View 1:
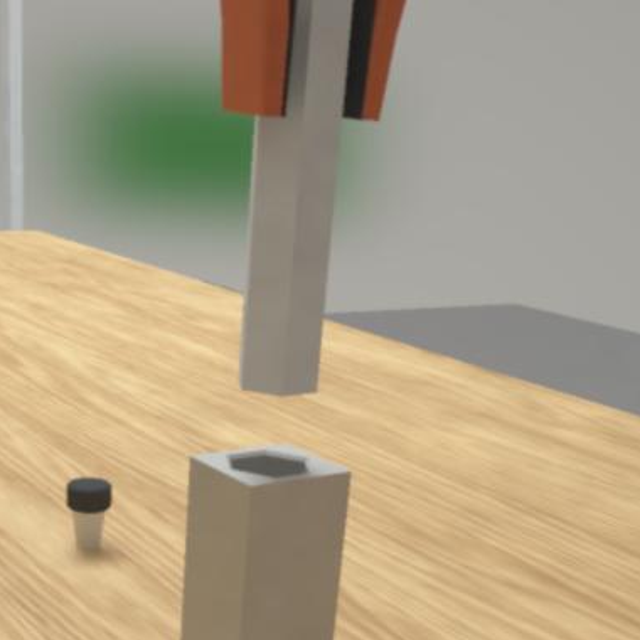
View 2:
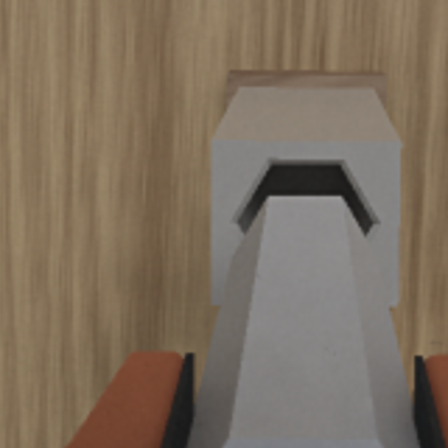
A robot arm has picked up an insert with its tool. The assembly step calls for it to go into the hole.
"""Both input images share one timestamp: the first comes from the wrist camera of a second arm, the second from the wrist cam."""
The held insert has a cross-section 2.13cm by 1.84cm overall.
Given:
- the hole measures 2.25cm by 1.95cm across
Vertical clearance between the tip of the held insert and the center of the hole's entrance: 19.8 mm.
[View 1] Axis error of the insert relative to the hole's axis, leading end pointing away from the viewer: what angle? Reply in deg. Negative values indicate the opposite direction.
-0.1
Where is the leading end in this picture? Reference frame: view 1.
[276, 386]
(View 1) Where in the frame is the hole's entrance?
[269, 463]
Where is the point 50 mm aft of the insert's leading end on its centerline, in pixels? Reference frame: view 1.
[293, 171]
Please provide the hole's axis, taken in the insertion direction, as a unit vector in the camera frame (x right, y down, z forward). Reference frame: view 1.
[-0.05, 0.92, 0.40]
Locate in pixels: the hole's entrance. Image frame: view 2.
[305, 224]
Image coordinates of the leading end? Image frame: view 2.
[304, 257]
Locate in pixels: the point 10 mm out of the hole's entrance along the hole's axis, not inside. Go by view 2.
[305, 238]
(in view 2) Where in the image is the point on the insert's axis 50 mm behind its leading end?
[303, 378]
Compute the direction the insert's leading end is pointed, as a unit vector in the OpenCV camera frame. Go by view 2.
[0.02, -0.13, 0.99]
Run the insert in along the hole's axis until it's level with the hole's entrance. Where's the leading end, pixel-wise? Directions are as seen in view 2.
[304, 227]
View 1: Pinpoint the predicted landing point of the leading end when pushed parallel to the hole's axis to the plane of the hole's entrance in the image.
[270, 463]
